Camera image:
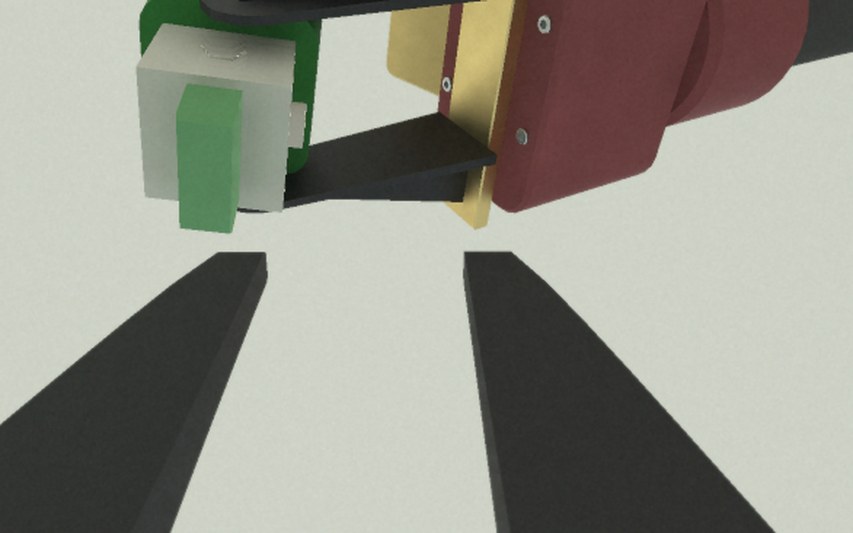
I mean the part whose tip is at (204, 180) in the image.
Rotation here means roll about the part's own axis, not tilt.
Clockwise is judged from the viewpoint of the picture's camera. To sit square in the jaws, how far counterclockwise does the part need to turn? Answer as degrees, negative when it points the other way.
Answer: 4.1

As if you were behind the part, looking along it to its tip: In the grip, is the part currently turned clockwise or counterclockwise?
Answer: Counterclockwise
